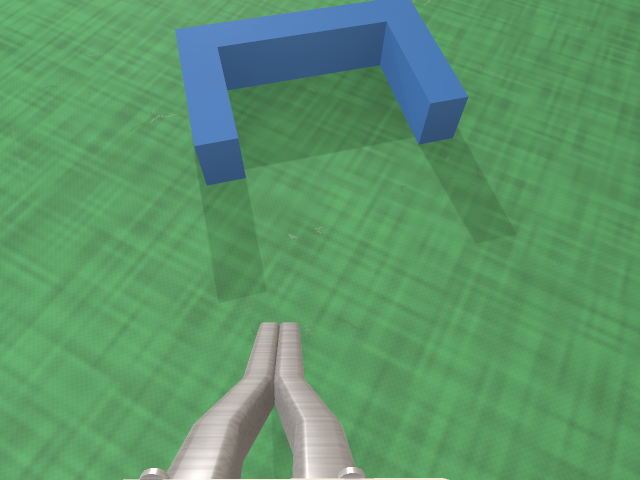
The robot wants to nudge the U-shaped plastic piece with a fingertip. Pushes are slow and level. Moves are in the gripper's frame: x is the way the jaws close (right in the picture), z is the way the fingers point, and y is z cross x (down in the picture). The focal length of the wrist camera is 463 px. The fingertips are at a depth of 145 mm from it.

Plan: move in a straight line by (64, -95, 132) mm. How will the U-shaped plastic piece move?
It slides, and turns counterclockwise by about 35° (seen from above).
